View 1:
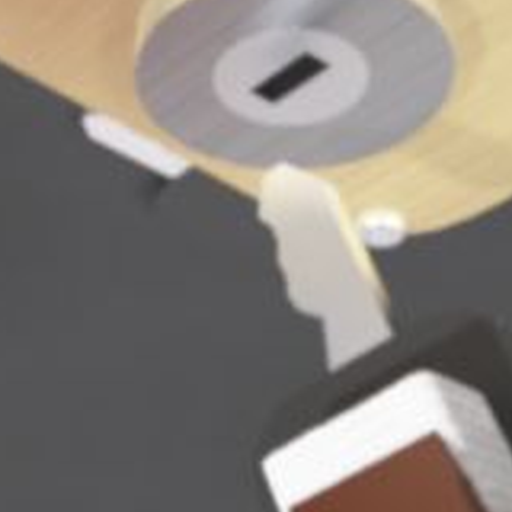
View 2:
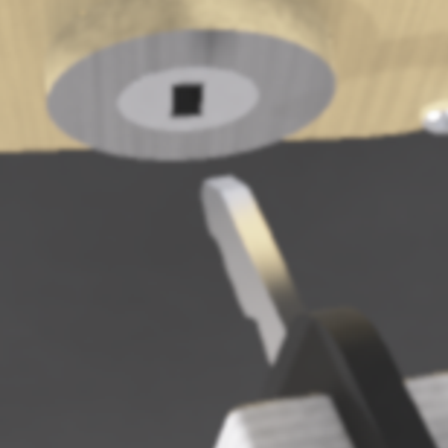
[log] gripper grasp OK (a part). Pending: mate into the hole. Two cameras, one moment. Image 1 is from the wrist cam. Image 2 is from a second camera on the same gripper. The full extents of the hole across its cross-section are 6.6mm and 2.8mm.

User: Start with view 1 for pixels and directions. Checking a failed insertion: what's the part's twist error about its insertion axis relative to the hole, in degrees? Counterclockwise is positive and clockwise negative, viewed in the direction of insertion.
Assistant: -10°

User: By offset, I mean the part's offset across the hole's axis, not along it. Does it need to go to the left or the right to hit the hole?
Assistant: right

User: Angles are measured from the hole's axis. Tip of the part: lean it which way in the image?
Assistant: Right

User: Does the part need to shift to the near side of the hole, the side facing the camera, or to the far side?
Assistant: near

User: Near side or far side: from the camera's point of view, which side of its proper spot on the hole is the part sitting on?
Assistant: Far side
